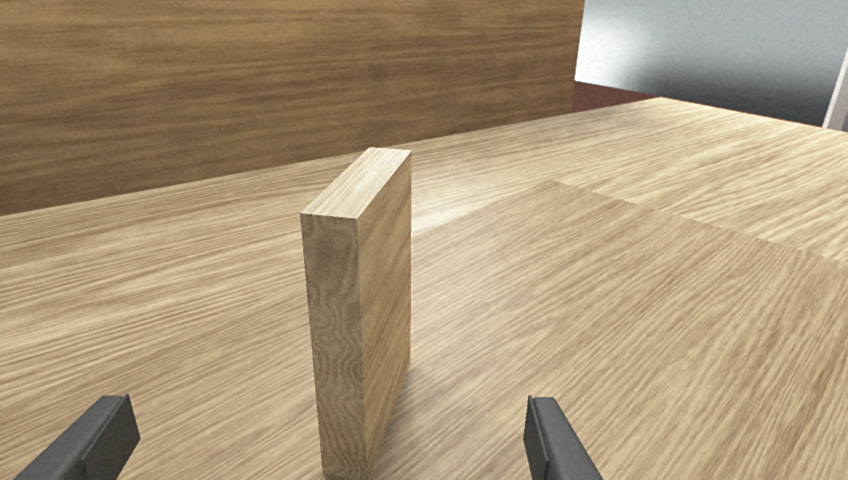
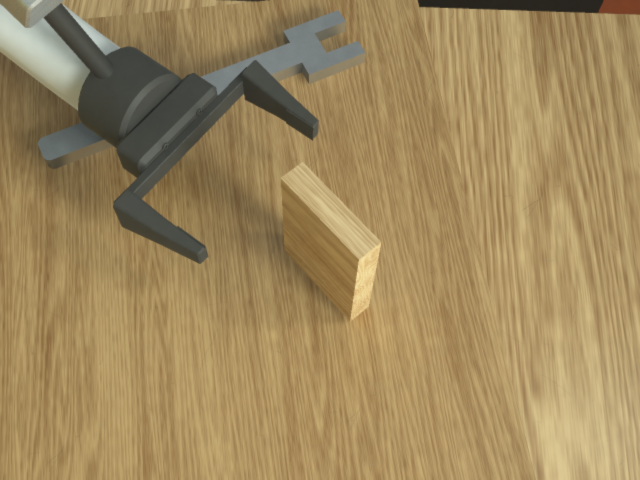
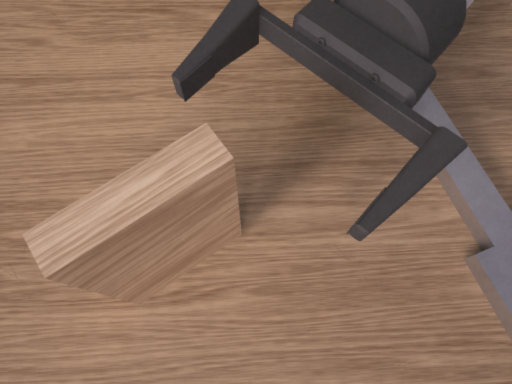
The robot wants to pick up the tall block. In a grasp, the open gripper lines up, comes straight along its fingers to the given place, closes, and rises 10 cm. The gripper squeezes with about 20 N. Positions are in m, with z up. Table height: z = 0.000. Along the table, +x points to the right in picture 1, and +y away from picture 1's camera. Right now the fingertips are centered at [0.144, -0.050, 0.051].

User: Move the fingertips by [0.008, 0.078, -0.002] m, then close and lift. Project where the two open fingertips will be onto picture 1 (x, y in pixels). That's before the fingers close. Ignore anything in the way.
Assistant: [244, 284] and [513, 286]

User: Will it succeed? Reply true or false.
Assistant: true

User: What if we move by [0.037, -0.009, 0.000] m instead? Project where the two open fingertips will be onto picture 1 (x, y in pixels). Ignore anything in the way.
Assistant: [259, 441] and [668, 442]

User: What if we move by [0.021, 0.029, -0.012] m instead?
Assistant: [246, 383] and [570, 384]
